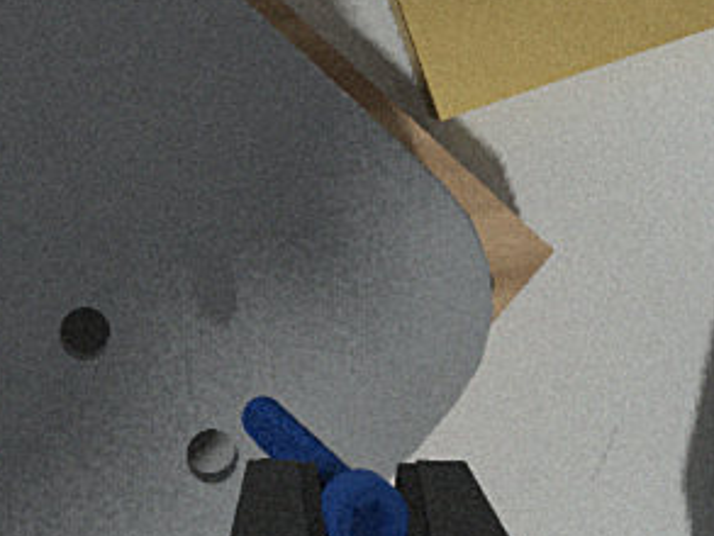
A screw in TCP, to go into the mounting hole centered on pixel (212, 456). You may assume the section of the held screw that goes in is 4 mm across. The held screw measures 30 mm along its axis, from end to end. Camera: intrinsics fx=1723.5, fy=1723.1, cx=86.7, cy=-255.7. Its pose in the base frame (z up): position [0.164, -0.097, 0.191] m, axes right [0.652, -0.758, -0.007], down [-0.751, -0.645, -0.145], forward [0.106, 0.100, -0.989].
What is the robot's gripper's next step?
Tilt the screw's rear end 10° to the left, pivoting on its tip. Shift the screw 3.8 mm to the left and 5.9 mm toward the bottom of the picture. Then slide it straight in.
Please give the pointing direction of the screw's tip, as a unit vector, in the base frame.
[-0.10, 0.15, -0.98]
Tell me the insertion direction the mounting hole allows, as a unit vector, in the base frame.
[0.00, 0.00, -1.00]
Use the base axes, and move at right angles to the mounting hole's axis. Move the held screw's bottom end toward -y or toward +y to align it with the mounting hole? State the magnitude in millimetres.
-y, 0.9 mm
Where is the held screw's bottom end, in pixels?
(262, 417)
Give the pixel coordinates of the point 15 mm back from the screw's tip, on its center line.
(311, 465)
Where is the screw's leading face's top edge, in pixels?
(261, 395)
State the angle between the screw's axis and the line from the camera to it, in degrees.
21°
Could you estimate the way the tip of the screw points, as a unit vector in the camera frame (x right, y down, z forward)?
[-0.17, 0.12, 0.98]
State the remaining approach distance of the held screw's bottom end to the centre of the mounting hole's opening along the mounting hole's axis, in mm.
Unclear when looking along the axis: probably 0 to 13 mm. A look from the side would settle it.
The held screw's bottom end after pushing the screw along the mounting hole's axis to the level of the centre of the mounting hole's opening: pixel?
(251, 391)
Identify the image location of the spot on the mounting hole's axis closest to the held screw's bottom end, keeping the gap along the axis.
(219, 486)
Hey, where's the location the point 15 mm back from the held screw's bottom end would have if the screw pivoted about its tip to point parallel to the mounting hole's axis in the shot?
(279, 462)
